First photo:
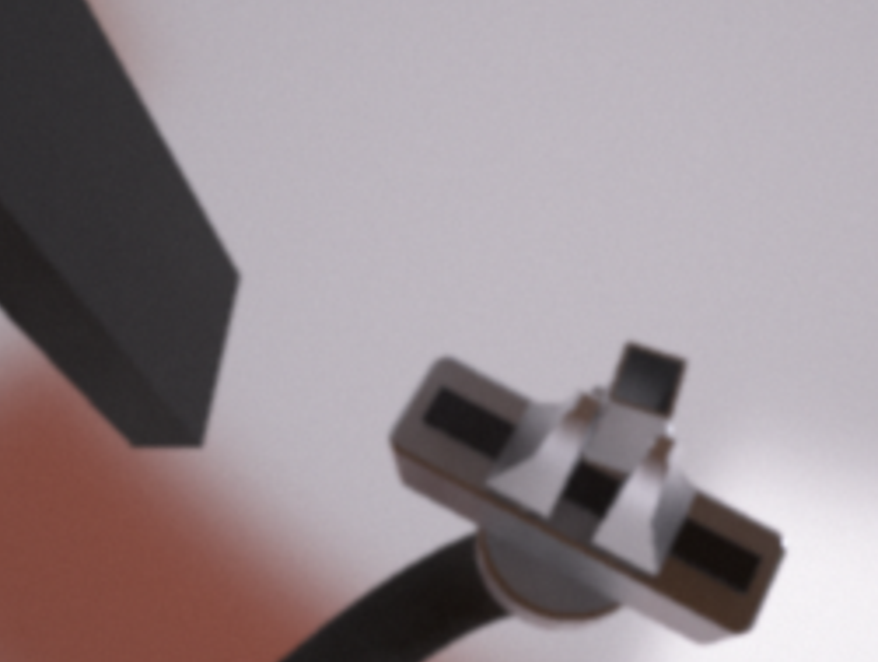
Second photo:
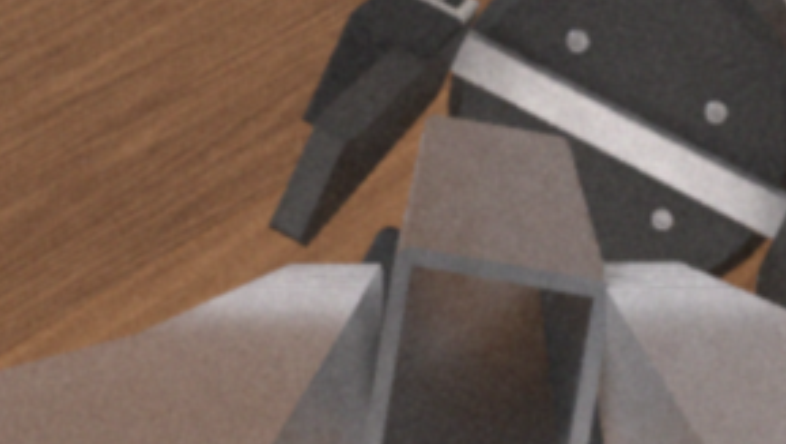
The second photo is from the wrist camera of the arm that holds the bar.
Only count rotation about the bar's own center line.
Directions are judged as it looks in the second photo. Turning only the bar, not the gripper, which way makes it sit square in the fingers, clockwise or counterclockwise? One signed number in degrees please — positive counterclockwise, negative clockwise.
+10.1

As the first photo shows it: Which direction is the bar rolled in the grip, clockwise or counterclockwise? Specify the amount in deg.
counterclockwise, 10.1°

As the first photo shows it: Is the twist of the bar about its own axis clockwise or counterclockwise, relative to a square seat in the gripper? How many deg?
counterclockwise, 10.1°

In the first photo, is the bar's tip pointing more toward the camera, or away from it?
toward

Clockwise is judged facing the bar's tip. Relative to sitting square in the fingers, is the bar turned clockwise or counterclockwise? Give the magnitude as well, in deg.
counterclockwise, 10.1°
